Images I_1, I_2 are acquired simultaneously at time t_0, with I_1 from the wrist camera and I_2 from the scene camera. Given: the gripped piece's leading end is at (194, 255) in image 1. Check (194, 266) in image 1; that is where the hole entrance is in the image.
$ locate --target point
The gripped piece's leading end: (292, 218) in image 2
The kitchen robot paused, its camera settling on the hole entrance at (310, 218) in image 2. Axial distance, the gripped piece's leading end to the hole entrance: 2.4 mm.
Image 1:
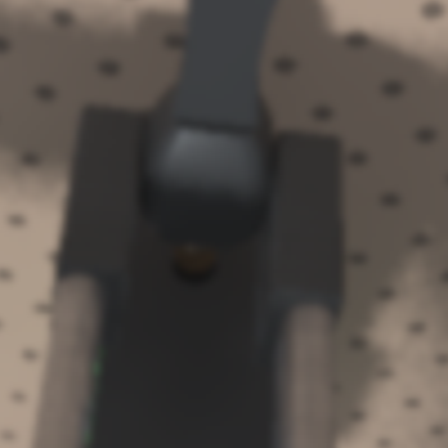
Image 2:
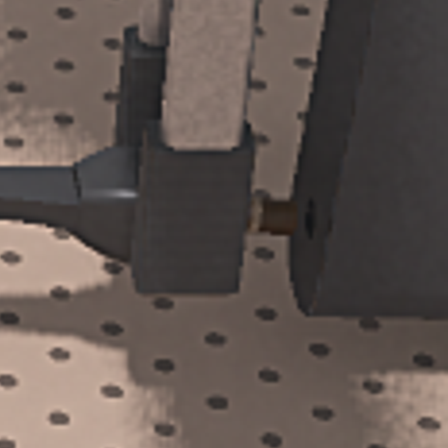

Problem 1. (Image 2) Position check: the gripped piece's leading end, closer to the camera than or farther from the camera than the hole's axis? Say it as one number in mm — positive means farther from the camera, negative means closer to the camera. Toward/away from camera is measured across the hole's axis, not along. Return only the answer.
-0.2
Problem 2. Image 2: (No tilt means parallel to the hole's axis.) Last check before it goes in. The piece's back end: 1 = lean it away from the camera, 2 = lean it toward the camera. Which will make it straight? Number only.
1
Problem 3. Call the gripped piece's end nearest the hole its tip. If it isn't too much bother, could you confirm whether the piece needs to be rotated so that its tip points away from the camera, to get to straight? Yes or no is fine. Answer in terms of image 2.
No
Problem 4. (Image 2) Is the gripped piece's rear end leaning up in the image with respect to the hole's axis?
yes
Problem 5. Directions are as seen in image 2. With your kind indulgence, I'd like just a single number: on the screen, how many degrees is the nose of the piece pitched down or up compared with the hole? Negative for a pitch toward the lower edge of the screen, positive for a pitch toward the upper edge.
-3°
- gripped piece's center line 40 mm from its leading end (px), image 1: (223, 49)
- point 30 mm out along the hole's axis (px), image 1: (222, 104)
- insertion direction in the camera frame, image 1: [-0.09, 0.63, 0.77]
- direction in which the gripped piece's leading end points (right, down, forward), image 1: [-0.06, 0.56, 0.83]
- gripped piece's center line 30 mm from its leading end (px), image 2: (76, 199)
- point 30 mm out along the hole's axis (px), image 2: (89, 213)
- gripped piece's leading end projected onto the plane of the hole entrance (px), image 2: (310, 218)
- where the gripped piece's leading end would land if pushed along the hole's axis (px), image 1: (192, 266)
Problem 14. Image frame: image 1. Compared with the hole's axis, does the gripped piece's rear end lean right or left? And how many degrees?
left, 1°
